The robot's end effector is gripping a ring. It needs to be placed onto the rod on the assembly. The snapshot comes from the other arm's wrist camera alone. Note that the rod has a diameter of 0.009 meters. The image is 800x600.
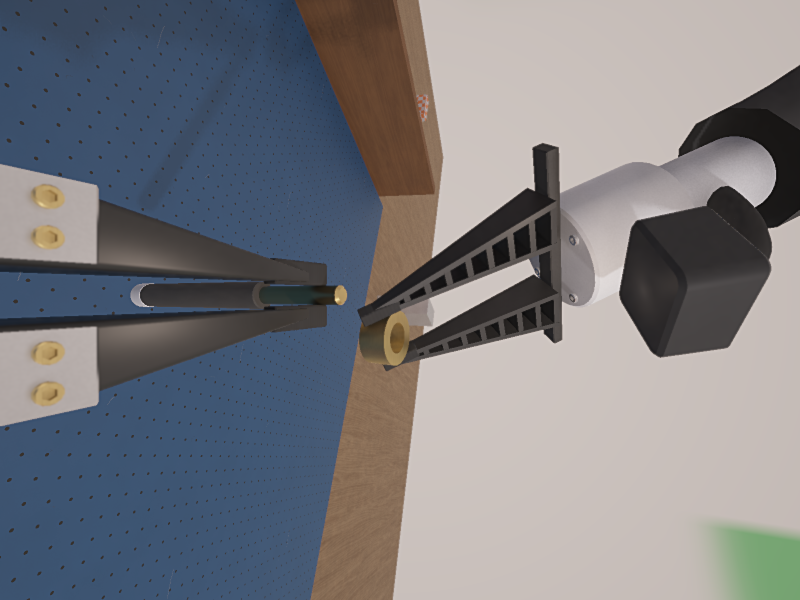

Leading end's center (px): (373, 335)
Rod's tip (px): (342, 295)
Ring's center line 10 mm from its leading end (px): (391, 337)
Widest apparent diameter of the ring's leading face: 53 px
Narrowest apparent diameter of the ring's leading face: 28 px
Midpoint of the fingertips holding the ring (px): (372, 342)
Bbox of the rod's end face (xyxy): [338, 287, 346, 302]
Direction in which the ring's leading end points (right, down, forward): [-0.89, -0.02, 0.46]
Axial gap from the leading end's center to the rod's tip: 6.6 mm
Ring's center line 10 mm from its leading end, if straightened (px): (392, 336)
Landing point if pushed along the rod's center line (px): (361, 335)

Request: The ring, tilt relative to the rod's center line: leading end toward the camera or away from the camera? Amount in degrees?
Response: Away, 2°

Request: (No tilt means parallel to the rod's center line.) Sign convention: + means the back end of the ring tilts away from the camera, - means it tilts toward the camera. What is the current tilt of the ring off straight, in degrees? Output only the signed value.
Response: -2

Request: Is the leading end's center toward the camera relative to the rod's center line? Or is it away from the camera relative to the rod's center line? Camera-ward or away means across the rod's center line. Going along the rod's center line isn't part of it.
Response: Away

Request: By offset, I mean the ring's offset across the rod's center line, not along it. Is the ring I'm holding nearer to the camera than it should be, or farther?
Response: It's farther than it should be.
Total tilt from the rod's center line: 3°
